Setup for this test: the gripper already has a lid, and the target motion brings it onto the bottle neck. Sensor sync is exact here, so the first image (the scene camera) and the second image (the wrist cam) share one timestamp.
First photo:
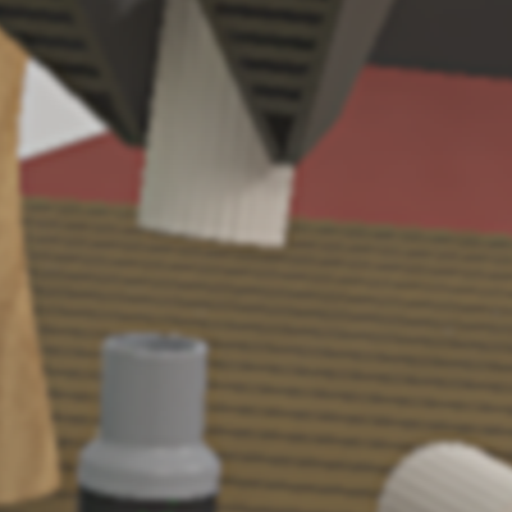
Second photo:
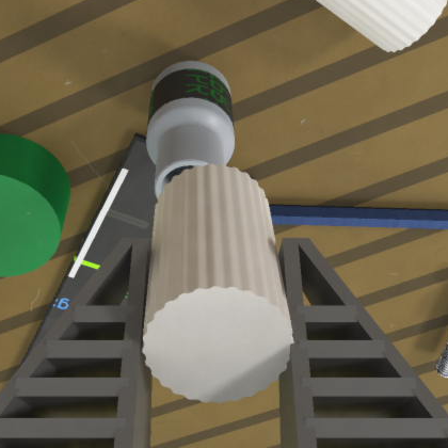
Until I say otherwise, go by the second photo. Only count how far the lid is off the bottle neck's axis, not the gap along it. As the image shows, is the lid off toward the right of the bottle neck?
Yes

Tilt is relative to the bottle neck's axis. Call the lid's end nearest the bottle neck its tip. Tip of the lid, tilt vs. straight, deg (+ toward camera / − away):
-7.4°

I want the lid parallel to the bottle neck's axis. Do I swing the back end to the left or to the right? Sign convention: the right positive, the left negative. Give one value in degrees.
-0.2

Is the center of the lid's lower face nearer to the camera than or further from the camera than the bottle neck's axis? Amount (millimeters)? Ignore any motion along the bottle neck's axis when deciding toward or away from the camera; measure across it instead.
5.8 mm nearer
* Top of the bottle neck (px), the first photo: (155, 343)
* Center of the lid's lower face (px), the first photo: (210, 234)
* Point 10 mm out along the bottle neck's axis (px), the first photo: (159, 268)
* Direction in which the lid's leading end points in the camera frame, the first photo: [-0.13, 0.98, 0.13]
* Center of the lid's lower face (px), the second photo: (212, 214)
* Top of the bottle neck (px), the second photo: (190, 189)
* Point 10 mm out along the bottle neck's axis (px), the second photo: (189, 223)
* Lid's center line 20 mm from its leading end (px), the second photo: (215, 289)
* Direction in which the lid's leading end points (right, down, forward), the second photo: [-0.03, -0.44, 0.90]
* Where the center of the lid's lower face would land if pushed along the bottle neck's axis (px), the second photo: (210, 164)
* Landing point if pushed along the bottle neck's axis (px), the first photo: (204, 342)
